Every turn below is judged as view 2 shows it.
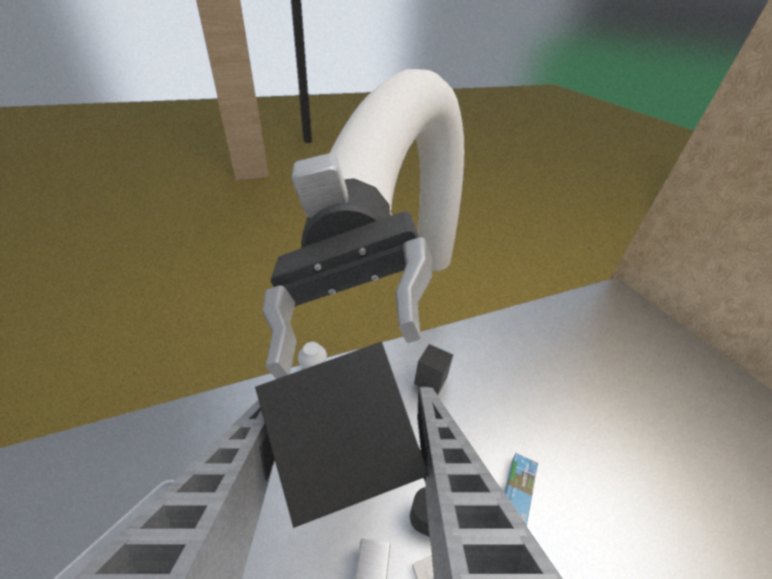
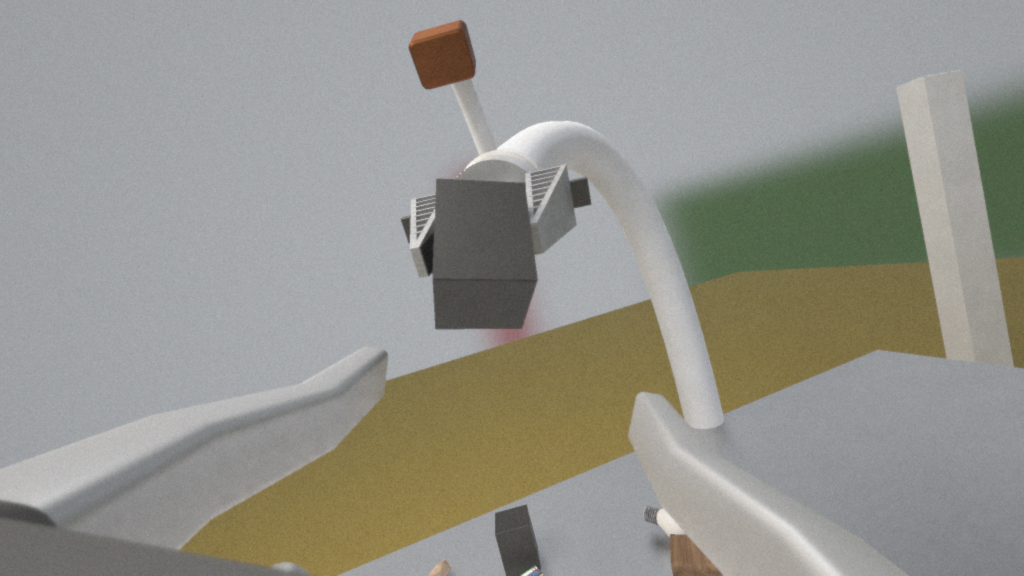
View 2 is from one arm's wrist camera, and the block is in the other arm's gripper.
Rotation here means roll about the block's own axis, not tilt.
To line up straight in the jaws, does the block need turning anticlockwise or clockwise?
Anticlockwise

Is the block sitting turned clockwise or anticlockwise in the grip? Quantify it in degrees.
Clockwise, 20°
